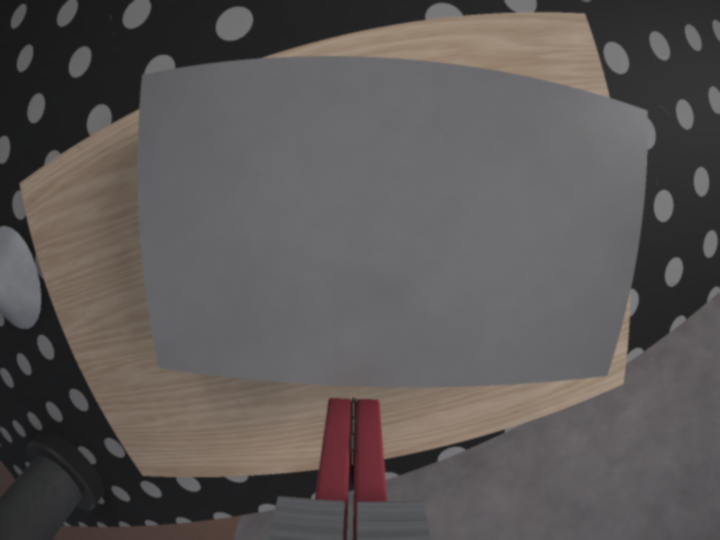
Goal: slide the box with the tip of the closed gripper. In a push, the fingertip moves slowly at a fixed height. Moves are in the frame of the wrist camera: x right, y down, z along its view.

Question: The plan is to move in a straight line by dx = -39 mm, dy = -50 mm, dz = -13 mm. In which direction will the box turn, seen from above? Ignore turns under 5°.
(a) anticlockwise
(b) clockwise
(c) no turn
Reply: b

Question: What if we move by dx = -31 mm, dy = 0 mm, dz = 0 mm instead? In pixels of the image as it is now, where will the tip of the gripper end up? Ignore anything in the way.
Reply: (288, 413)

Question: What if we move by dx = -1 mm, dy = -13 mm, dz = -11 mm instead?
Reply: (351, 397)

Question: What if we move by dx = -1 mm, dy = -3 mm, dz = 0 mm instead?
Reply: (351, 407)

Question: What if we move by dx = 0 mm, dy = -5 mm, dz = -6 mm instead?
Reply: (353, 410)
